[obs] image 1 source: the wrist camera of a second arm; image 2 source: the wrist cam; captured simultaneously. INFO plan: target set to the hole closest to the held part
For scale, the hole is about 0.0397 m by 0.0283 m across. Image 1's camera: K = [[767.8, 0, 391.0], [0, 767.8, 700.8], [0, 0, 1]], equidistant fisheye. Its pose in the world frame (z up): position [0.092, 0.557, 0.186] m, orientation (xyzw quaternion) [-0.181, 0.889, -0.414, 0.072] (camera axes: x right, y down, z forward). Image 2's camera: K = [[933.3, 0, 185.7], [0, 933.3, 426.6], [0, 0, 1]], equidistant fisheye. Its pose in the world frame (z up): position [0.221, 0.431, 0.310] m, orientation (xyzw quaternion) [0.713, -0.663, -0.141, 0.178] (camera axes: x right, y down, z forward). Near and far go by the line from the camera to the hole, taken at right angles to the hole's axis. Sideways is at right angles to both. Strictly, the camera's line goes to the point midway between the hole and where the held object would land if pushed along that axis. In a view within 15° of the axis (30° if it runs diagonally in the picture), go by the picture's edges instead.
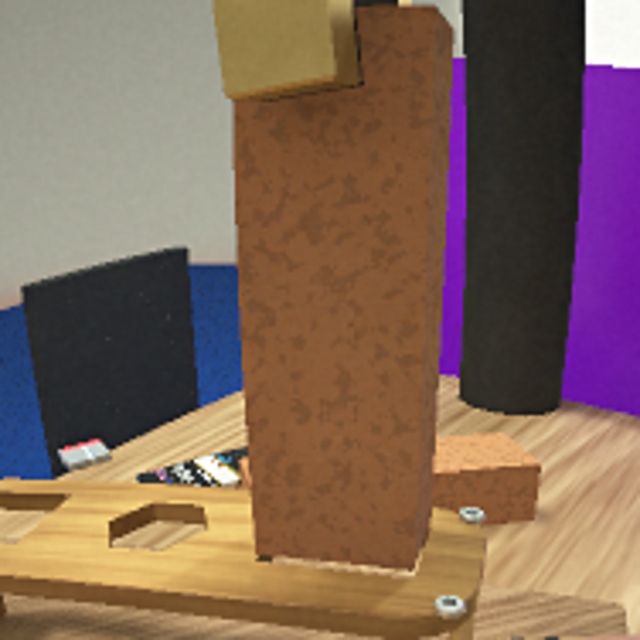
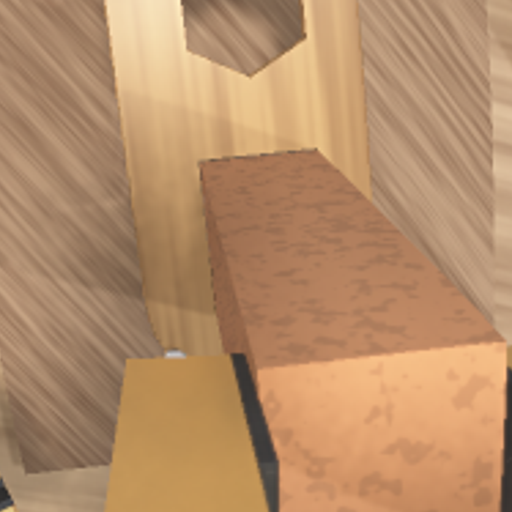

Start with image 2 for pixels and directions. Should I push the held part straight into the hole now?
Yes. It's lined up and straight, so slide it straight in.
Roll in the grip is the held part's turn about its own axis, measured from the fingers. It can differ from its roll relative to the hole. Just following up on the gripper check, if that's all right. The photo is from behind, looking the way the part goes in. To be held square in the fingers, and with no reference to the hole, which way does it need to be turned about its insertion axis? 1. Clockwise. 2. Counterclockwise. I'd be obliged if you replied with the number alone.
1
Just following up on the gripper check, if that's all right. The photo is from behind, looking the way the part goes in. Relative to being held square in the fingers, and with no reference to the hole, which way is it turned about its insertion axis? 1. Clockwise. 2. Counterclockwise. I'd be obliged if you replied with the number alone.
2
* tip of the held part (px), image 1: (346, 535)
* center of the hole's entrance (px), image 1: (346, 542)
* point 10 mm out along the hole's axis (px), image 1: (346, 507)
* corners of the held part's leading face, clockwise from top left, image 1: (289, 505), (431, 520), (413, 571), (255, 554)
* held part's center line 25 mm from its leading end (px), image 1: (346, 444)
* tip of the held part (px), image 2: (266, 236)
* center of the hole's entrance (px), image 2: (265, 234)
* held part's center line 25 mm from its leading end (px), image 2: (280, 265)
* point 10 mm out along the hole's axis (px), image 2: (270, 245)
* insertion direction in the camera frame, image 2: [-0.03, -0.44, 0.90]
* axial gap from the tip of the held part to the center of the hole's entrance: 1.9 mm
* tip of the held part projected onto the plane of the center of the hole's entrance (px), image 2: (265, 234)
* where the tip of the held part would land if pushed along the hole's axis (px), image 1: (346, 542)
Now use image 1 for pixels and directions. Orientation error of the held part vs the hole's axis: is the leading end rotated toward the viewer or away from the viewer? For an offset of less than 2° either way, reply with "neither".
neither
